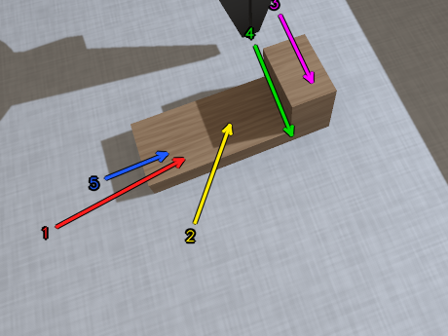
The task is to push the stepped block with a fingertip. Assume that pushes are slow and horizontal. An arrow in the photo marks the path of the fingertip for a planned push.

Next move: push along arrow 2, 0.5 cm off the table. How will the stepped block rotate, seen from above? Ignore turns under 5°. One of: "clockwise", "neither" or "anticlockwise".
clockwise
